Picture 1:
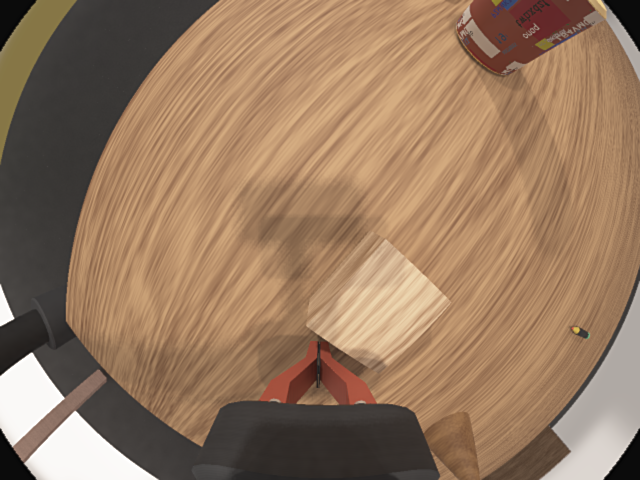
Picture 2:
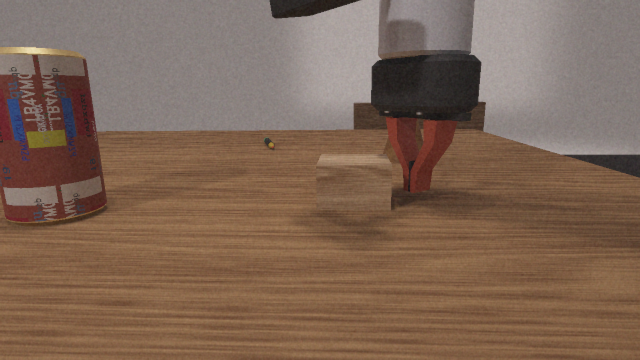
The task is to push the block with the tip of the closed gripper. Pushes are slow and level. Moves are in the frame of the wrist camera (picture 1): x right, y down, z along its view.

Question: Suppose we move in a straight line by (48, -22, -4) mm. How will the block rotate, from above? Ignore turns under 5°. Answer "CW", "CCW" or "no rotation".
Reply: CCW

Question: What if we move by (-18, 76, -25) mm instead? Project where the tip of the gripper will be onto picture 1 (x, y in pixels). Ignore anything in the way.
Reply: (293, 449)
